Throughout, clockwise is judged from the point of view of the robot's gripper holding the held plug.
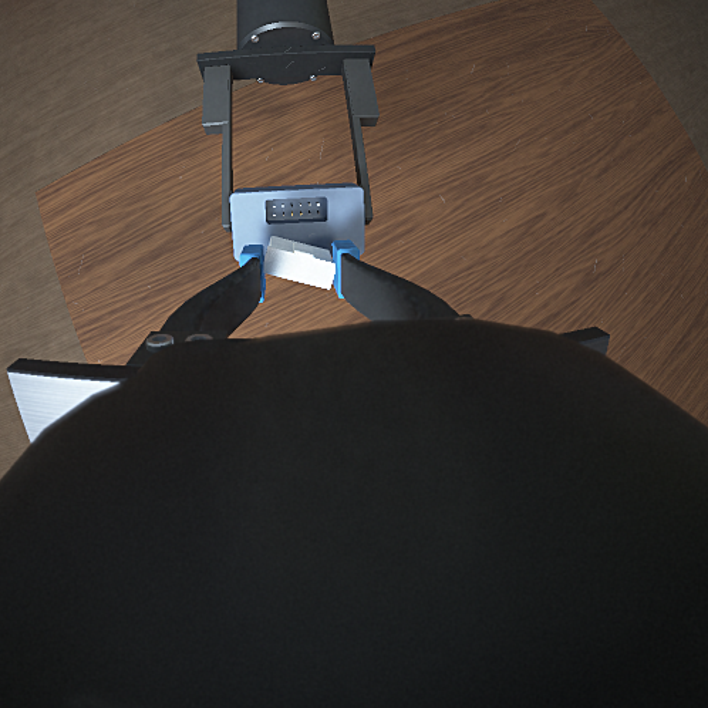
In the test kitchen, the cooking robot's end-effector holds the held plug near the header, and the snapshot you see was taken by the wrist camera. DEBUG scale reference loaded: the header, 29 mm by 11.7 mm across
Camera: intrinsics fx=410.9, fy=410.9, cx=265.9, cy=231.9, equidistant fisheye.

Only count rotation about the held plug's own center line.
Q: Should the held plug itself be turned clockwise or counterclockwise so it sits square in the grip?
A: counterclockwise
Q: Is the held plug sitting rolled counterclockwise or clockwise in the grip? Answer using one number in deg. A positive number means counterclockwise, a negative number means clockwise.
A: -18
